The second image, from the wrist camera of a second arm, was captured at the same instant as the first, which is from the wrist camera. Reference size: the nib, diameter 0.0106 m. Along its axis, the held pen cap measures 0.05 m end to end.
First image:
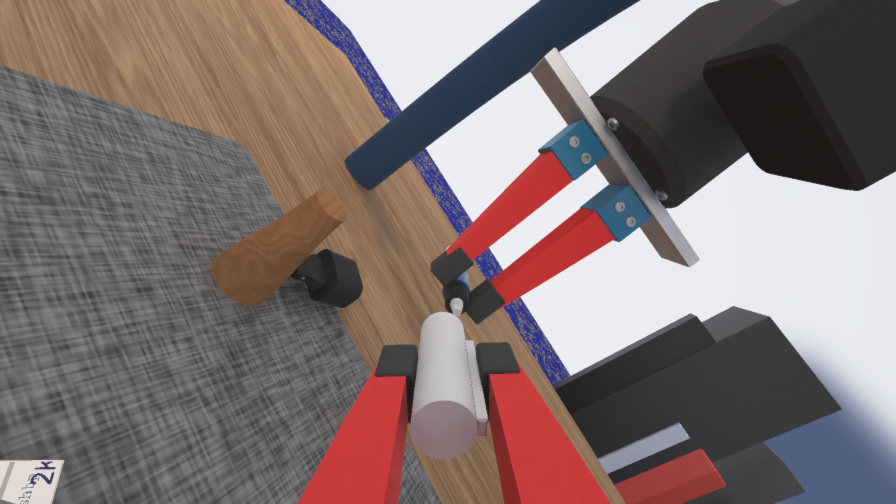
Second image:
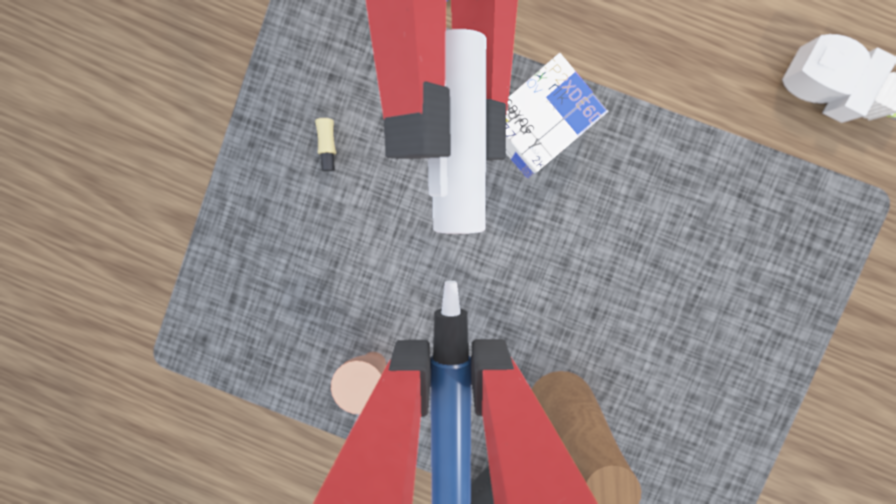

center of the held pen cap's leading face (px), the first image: (442, 331)
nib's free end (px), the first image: (457, 312)
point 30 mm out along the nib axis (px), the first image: (458, 350)
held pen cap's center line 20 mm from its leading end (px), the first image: (442, 360)
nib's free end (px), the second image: (450, 282)
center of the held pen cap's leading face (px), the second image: (459, 229)
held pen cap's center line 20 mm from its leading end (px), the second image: (458, 157)
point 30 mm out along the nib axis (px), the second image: (450, 172)
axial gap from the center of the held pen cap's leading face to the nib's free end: 14.1 mm
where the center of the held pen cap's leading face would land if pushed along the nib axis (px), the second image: (459, 278)
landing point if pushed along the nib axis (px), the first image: (443, 315)

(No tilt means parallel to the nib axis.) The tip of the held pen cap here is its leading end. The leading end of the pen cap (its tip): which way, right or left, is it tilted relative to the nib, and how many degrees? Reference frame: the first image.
Left, 2°

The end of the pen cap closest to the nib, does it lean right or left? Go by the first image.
It leans left.

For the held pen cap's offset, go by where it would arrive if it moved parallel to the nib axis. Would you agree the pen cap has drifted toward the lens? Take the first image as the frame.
No

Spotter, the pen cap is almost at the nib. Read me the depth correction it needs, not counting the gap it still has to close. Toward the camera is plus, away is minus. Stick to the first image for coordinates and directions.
+1.1 mm
